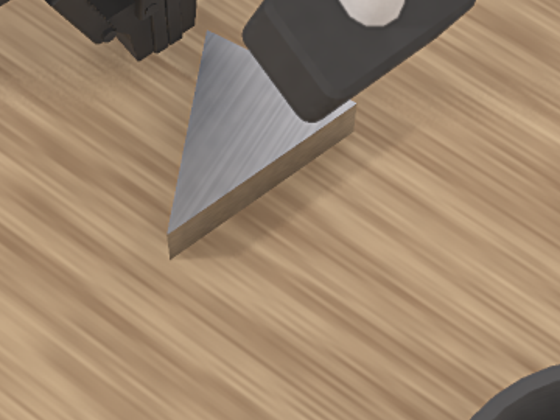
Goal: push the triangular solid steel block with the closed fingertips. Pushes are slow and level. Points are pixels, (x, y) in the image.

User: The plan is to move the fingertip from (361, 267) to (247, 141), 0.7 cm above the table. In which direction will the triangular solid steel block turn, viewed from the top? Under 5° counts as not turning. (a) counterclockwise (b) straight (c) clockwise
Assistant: b
